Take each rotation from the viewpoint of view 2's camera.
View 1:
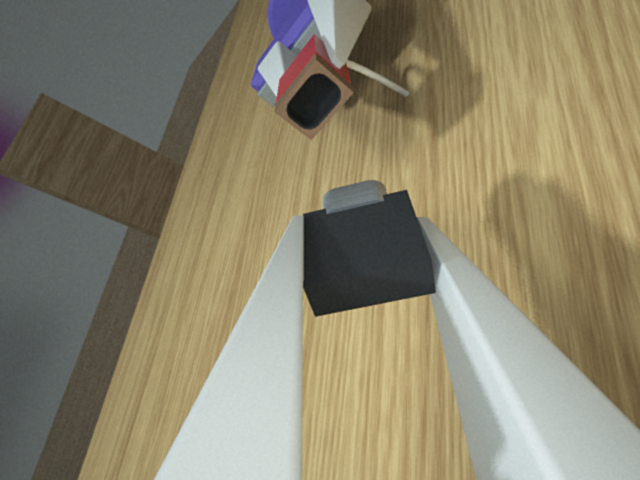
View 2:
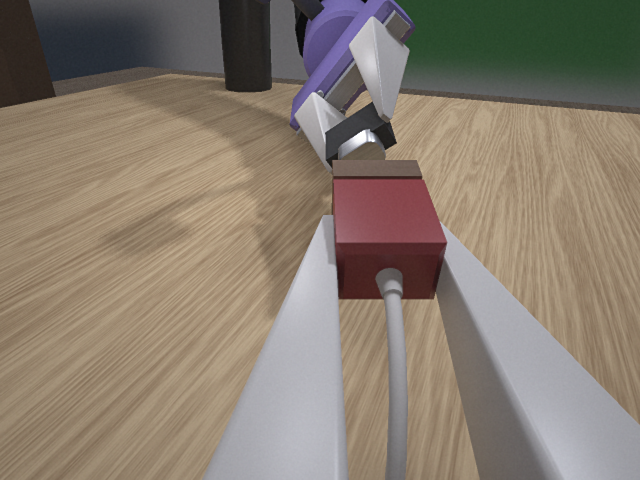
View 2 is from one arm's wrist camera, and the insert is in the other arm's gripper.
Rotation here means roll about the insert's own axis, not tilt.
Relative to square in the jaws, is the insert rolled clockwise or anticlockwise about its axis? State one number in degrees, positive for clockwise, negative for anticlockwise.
17
